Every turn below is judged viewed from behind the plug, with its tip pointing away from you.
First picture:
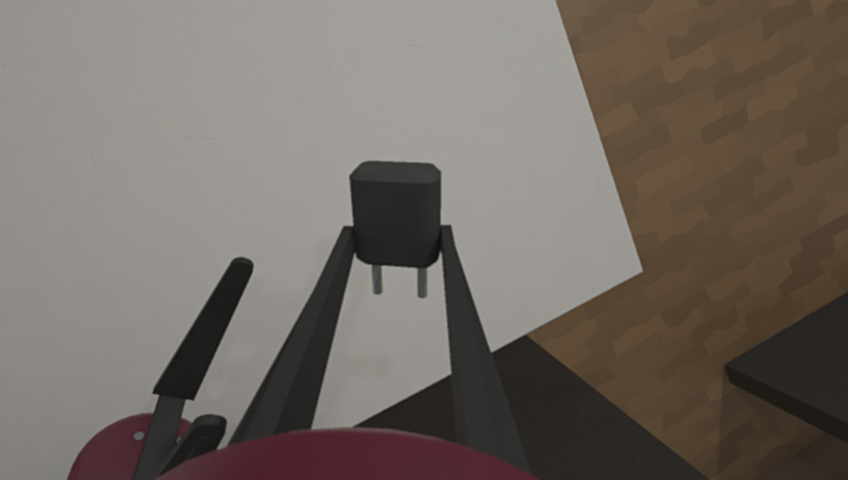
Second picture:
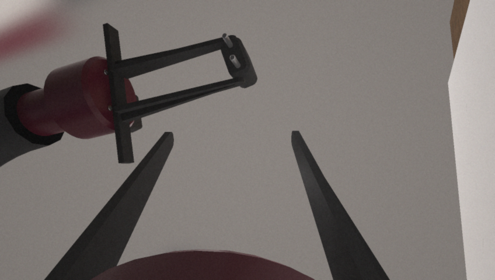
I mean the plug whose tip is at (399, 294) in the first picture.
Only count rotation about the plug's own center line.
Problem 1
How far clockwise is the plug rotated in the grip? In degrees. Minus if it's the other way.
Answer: 9
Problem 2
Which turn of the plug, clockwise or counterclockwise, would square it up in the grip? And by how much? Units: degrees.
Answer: counterclockwise, 9°
